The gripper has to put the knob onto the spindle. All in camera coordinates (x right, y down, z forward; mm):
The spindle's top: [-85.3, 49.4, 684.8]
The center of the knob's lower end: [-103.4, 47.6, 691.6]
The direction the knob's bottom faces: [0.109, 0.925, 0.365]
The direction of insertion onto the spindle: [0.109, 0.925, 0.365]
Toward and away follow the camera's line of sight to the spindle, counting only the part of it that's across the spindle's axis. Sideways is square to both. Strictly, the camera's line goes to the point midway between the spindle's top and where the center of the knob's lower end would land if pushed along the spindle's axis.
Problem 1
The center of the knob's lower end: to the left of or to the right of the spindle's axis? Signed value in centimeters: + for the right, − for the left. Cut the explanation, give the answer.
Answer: -1.63

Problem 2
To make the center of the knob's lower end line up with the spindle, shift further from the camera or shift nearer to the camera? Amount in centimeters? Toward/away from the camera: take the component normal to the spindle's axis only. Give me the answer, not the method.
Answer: nearer, 1.04 cm

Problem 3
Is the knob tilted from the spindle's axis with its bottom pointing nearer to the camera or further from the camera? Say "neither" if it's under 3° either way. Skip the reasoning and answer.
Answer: neither
